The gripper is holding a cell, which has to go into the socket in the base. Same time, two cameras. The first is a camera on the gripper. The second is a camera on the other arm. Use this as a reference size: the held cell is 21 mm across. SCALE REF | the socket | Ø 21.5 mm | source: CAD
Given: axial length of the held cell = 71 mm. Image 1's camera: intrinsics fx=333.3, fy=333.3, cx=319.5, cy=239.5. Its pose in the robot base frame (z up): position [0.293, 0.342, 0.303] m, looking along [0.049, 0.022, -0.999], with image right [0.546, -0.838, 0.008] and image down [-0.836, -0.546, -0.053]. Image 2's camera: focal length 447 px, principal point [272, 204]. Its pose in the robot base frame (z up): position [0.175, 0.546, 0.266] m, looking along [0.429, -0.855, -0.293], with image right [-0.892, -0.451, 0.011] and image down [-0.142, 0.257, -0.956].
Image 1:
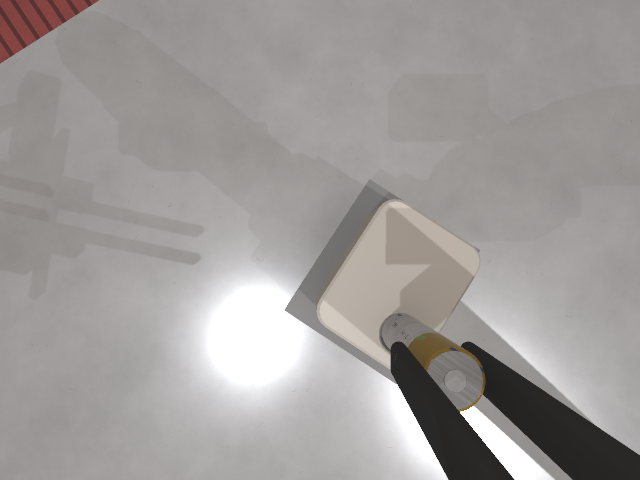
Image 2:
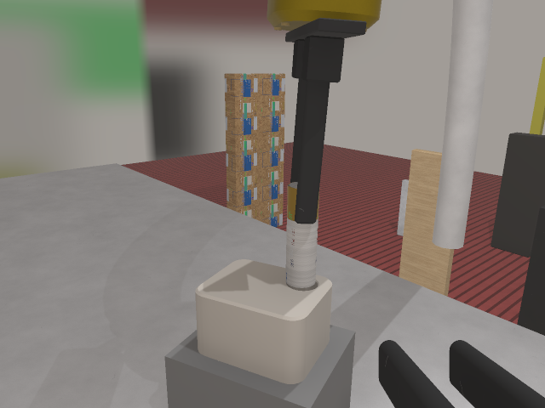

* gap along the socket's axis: 1.2 mm
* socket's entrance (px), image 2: [302, 283]
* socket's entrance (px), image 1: [400, 334]
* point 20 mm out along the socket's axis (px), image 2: [303, 256]
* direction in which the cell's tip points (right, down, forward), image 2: [-0.01, 0.96, 0.30]
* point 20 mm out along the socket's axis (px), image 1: [410, 344]
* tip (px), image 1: [401, 332]
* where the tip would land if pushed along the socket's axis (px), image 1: [400, 332]
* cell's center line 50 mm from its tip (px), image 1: [433, 361]
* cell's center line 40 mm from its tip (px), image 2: [302, 227]
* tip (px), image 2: [300, 281]
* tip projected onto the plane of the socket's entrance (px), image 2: [300, 282]
